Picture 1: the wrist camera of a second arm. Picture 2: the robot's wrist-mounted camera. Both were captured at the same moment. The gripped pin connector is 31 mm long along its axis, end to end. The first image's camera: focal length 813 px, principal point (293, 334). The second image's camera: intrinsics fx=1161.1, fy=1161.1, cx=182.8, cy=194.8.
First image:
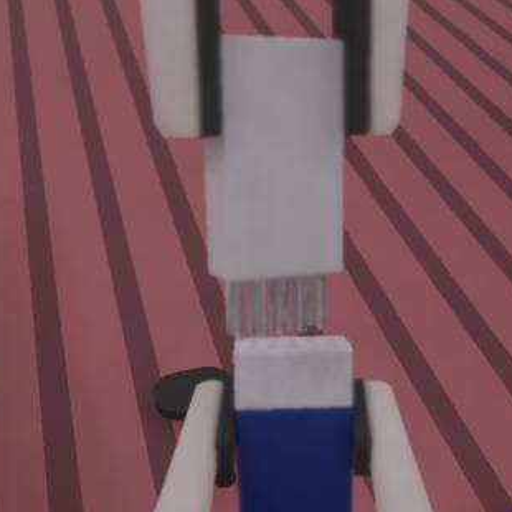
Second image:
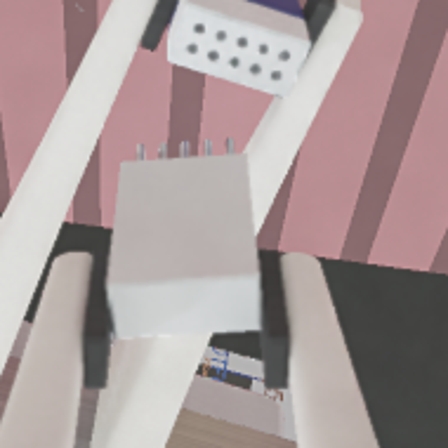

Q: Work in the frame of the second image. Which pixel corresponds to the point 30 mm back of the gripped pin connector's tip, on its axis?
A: (185, 301)
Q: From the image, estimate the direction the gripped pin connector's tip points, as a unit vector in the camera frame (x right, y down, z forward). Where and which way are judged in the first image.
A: [0.01, 0.97, 0.23]
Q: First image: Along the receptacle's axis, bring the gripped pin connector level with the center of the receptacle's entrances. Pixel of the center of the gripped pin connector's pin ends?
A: (277, 368)
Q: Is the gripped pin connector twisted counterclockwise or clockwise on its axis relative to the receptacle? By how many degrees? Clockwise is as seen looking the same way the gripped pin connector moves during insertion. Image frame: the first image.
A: counterclockwise, 23 degrees
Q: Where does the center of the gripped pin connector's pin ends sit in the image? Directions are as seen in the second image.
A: (186, 154)
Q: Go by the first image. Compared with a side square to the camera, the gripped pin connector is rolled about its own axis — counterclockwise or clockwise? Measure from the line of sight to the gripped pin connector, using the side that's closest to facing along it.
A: counterclockwise
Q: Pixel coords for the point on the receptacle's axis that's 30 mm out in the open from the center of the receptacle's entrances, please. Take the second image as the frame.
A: (251, 176)
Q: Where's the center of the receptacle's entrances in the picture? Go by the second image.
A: (238, 53)
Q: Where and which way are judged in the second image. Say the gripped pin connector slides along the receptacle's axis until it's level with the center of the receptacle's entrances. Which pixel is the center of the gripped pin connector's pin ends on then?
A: (186, 137)
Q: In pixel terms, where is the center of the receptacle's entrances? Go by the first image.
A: (292, 343)
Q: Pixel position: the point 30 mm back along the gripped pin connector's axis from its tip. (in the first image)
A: (272, 53)
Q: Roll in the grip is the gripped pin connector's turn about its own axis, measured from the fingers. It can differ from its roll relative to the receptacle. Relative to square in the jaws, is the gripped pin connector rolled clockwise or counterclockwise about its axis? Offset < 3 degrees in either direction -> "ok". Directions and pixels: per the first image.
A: counterclockwise
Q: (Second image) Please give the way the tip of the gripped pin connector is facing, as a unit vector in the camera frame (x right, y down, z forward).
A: [0.00, -0.48, 0.88]
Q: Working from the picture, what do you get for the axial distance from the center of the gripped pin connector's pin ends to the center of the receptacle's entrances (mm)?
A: 4.4 mm
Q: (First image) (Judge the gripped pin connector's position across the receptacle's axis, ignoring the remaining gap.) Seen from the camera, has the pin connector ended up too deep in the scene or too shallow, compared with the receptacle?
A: Too shallow
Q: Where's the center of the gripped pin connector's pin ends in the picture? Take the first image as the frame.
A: (277, 331)
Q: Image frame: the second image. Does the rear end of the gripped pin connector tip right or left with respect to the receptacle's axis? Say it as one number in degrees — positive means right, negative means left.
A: 0
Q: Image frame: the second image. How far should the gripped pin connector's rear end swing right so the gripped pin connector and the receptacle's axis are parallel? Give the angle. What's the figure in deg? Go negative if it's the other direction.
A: 0
